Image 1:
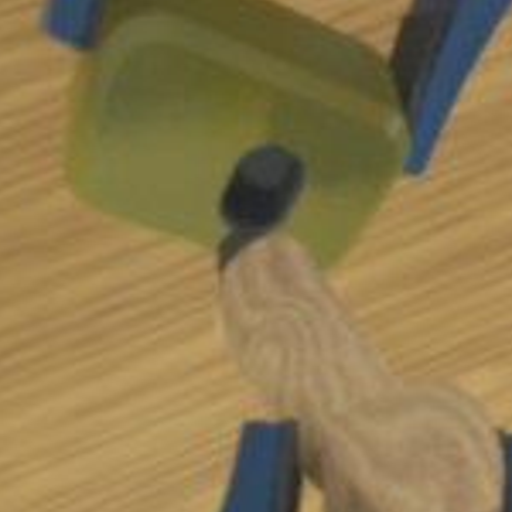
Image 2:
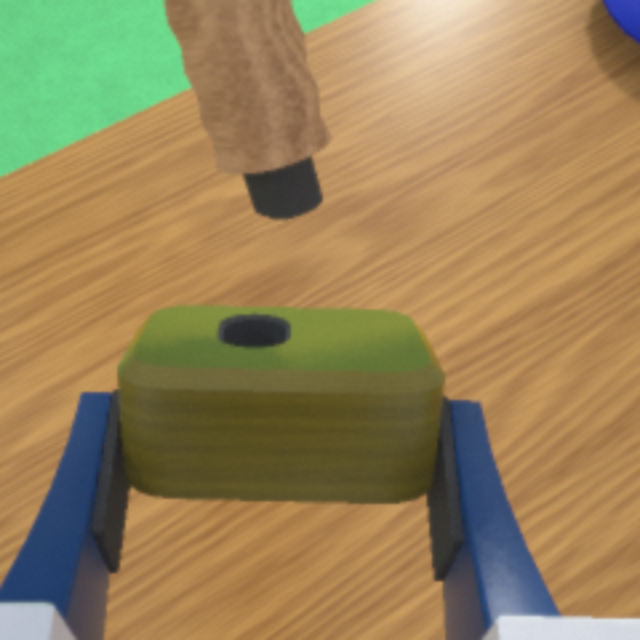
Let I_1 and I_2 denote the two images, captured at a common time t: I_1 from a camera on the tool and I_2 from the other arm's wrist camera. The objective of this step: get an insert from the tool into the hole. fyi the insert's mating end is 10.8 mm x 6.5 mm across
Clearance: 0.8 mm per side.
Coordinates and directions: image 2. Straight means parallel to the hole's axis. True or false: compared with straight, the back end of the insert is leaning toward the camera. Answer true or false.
true
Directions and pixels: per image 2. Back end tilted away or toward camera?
toward
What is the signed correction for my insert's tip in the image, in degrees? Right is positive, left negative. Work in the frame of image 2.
-18°
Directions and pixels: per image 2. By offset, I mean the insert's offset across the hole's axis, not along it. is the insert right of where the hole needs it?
yes
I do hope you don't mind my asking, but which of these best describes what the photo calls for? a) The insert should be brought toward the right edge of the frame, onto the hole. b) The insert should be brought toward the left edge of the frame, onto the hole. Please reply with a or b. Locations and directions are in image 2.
b
